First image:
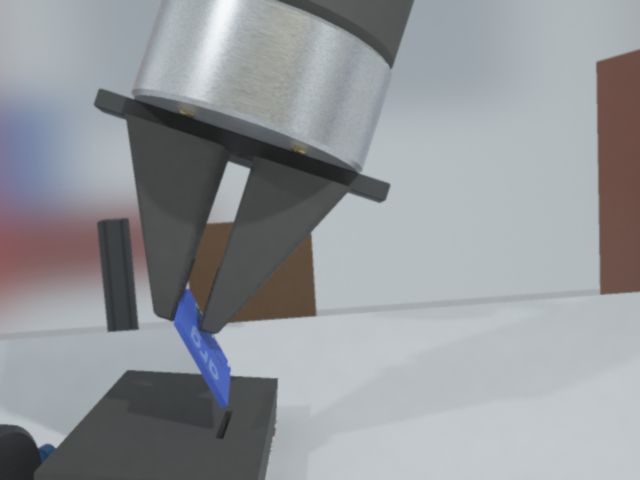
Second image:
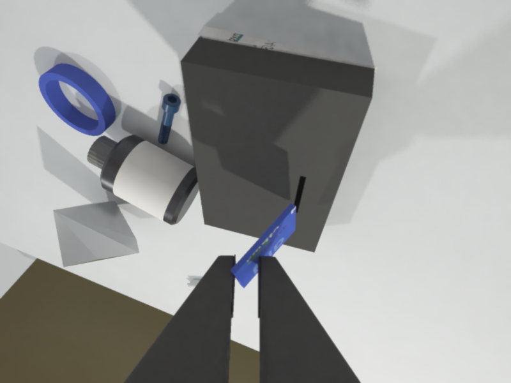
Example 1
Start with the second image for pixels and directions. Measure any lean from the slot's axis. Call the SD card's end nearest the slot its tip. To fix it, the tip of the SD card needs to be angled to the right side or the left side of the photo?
It needs to be angled to the left side.
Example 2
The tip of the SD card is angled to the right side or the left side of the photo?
It is angled to the right side.
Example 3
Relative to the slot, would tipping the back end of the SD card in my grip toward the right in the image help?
Yes
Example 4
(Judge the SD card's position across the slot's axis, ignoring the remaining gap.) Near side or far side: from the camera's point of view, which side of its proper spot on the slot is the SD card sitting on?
Near side
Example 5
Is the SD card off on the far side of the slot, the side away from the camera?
No
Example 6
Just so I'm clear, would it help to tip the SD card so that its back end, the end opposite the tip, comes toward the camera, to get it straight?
Yes
